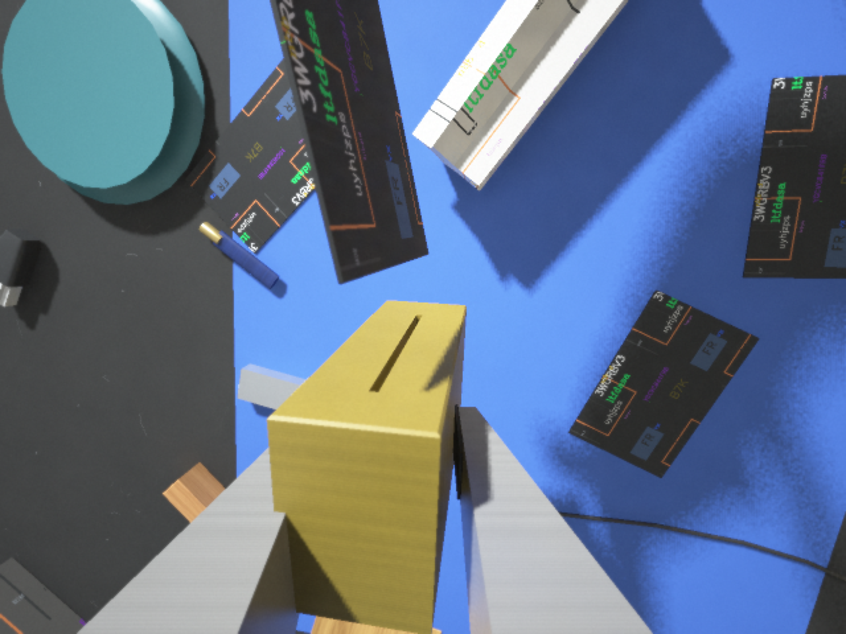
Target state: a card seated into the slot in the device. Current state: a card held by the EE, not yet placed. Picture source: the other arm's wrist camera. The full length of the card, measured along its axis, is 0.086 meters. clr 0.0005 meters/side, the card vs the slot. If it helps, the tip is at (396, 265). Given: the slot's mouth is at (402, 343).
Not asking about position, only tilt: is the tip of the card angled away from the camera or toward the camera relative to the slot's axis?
toward

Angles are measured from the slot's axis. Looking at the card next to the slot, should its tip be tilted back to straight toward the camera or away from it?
Its tip should be tilted back away from the camera.
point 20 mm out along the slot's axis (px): (403, 263)
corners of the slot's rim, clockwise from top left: (416, 315), (422, 315), (379, 391), (369, 390)
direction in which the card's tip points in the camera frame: [0.20, 0.96, 0.17]

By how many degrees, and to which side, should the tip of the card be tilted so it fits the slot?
13° to the left

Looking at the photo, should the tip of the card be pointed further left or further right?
It should be pointed further left.
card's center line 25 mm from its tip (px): (370, 144)

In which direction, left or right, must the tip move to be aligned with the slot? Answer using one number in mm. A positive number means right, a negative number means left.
1.5

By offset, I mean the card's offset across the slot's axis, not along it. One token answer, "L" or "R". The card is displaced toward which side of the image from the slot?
L

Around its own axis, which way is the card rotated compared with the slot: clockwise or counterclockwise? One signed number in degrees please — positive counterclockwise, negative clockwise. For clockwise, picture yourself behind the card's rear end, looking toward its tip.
-6

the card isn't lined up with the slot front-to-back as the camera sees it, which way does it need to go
back, away from the camera

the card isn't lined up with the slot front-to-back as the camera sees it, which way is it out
forward, toward the camera
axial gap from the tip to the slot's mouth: 21.1 mm
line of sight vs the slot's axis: 70 degrees
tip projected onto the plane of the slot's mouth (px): (395, 358)
